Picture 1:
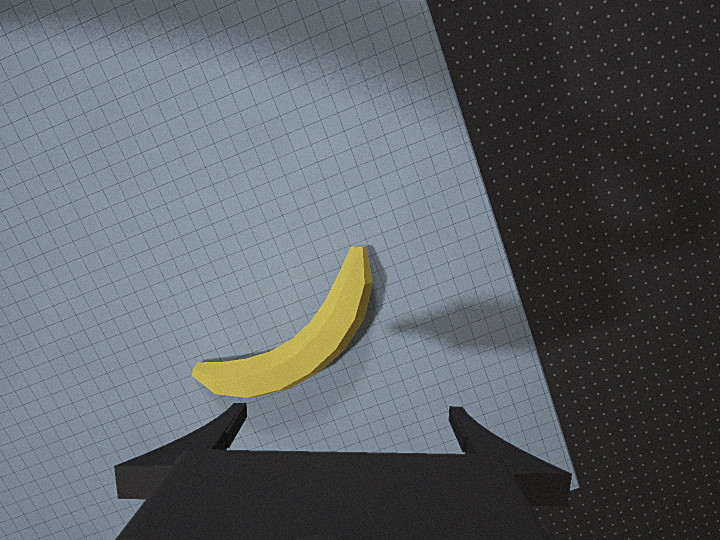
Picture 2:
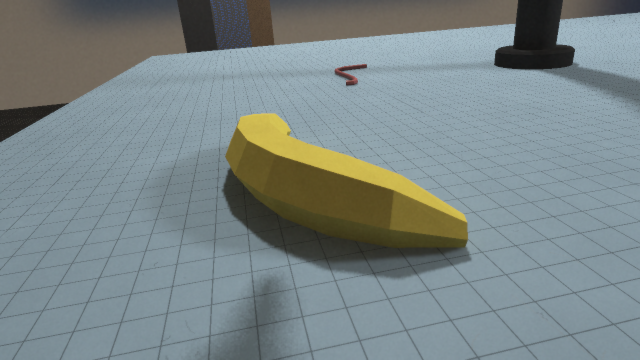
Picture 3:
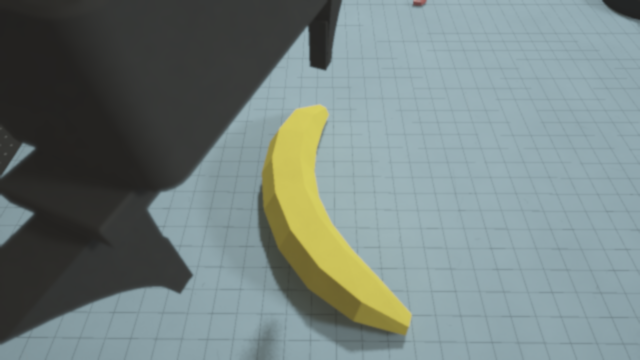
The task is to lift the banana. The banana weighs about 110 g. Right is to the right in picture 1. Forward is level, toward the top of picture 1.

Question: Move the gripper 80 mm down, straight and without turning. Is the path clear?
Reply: Yes

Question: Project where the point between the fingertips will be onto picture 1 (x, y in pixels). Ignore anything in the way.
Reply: [352, 348]

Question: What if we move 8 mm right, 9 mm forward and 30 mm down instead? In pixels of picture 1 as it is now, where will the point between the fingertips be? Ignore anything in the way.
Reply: [362, 366]

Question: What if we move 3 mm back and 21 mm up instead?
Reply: [346, 444]
